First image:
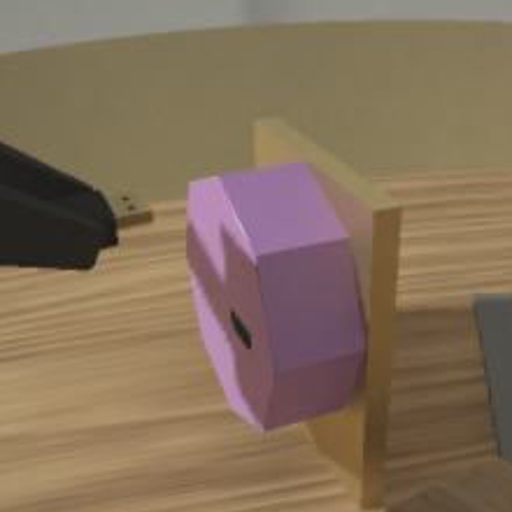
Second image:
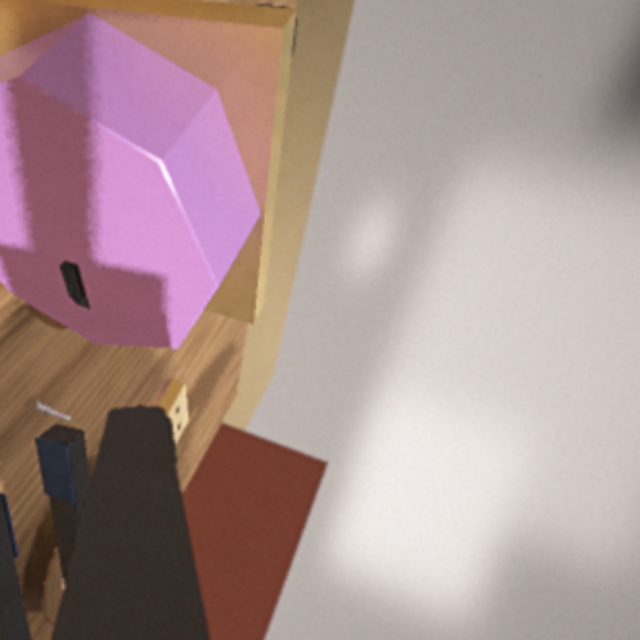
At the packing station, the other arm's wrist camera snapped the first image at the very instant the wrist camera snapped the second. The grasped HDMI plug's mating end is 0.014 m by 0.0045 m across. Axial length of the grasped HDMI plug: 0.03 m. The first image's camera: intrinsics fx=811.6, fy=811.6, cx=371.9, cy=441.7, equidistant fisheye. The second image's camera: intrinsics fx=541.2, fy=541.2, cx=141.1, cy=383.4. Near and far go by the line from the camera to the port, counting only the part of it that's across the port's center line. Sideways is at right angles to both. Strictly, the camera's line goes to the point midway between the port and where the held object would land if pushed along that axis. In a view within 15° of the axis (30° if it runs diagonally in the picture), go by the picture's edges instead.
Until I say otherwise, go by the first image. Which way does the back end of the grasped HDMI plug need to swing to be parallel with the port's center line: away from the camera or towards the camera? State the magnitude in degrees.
0°
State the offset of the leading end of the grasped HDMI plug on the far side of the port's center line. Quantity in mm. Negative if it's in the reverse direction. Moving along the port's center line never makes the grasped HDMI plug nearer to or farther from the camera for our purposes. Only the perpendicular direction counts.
-17.0
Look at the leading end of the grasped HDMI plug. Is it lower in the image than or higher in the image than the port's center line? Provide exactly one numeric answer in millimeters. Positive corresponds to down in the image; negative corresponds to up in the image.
-34.4
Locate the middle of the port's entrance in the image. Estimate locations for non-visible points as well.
(241, 330)
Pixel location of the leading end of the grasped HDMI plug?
(146, 208)
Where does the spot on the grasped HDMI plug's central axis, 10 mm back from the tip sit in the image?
(104, 217)
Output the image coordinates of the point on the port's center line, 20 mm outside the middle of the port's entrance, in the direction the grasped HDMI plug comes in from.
(167, 349)
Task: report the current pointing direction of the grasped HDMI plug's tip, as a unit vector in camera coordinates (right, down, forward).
[0.88, -0.26, 0.39]
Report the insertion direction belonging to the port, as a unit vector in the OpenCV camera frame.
[0.88, -0.27, 0.38]
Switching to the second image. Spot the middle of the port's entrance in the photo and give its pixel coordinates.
(74, 284)
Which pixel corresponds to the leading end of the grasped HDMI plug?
(177, 398)
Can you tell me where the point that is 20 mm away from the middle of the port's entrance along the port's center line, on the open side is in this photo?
(29, 342)
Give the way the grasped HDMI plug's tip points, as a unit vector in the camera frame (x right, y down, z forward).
[0.45, -0.76, 0.46]
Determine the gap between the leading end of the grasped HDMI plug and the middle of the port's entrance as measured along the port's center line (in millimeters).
21.0 mm
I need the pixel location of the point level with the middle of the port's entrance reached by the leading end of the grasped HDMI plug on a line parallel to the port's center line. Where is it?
(217, 325)
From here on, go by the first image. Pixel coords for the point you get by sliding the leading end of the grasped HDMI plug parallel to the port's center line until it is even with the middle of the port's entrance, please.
(232, 192)
